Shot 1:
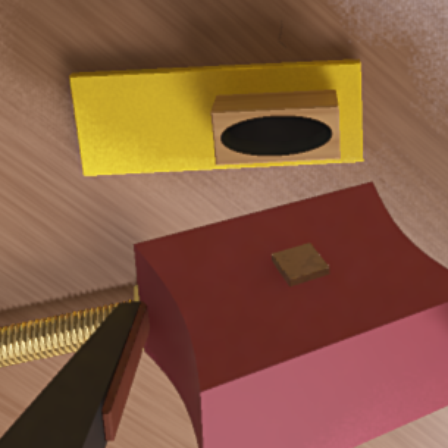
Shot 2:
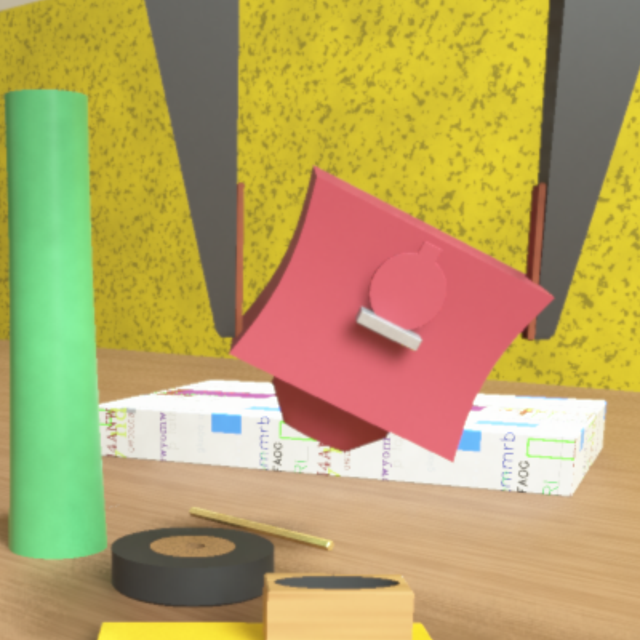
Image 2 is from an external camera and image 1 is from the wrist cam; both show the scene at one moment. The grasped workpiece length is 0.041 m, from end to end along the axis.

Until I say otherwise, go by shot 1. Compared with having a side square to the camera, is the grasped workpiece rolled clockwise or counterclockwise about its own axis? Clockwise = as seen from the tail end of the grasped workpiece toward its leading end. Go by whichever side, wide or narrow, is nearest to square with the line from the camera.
clockwise

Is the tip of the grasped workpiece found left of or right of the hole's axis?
left

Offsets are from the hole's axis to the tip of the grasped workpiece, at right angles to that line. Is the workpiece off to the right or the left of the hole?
It's off to the left.

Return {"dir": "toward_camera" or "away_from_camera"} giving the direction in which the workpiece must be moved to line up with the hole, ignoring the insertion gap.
{"dir": "toward_camera"}

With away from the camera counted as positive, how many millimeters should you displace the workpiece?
-8.6 mm

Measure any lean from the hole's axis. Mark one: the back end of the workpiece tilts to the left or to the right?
right

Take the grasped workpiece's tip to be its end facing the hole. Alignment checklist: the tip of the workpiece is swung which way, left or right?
left

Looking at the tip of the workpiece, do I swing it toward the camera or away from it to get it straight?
Away

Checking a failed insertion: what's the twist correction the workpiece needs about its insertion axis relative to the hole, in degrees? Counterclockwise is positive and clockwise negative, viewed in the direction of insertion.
2°

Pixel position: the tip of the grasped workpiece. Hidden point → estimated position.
[241, 232]

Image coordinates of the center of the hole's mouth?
[276, 136]

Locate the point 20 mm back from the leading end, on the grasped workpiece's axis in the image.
[288, 301]

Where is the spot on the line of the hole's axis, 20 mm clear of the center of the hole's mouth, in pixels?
[274, 171]

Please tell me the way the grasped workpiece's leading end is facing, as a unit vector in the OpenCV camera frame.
[-0.46, -0.40, 0.79]

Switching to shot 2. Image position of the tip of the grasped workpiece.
[314, 436]

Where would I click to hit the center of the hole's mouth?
[336, 582]

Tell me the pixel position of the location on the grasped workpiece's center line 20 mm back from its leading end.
[368, 338]

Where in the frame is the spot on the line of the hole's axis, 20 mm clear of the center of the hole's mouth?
[340, 481]

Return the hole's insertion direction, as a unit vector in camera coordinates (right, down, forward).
[-0.01, 0.97, 0.24]

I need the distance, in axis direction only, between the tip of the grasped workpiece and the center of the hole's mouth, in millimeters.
29.8 mm

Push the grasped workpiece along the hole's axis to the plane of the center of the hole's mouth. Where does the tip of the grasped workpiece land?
[309, 593]

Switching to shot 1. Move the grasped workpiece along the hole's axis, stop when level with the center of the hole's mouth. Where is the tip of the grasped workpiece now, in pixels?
[251, 170]

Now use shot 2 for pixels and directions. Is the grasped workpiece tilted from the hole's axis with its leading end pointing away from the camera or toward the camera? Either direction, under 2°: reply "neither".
away

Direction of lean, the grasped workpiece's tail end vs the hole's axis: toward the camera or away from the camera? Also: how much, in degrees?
toward, 8°

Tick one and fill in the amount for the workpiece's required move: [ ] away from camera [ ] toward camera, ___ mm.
Away from camera, 8.4 mm
